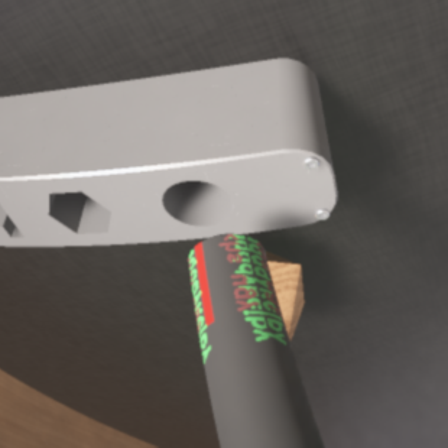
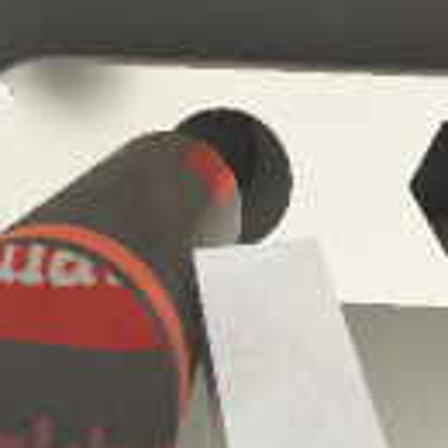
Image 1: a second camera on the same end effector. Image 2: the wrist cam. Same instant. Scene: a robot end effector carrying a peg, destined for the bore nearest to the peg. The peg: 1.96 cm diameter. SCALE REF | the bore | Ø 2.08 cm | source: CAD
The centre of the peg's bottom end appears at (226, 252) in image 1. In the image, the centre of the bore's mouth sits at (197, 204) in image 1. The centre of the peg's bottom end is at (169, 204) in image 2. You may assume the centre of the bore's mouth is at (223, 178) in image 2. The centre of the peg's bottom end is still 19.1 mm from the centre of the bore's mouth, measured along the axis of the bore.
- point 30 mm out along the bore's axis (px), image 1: (192, 294)
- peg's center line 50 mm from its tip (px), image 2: (108, 289)
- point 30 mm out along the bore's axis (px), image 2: (247, 207)
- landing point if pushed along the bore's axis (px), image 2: (162, 186)
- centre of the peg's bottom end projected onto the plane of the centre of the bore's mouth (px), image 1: (227, 197)
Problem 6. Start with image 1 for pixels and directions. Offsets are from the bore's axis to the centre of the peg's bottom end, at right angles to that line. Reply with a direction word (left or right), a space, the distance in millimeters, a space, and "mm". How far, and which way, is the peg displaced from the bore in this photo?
right 8.2 mm
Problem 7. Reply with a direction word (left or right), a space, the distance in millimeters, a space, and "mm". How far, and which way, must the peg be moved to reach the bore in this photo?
left 8.2 mm
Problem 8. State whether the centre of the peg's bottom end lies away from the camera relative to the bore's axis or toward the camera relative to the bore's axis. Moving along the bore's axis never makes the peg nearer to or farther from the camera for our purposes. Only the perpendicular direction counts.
toward
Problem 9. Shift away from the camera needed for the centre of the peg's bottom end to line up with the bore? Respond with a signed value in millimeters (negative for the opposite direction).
4.3
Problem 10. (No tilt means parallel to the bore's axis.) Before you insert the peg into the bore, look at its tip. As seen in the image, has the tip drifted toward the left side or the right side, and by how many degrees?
The left side, 8.6 degrees
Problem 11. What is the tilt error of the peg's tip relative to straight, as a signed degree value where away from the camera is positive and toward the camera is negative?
+4.2°
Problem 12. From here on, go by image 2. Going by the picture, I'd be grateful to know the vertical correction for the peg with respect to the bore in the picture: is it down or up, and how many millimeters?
Up, 1.2 mm
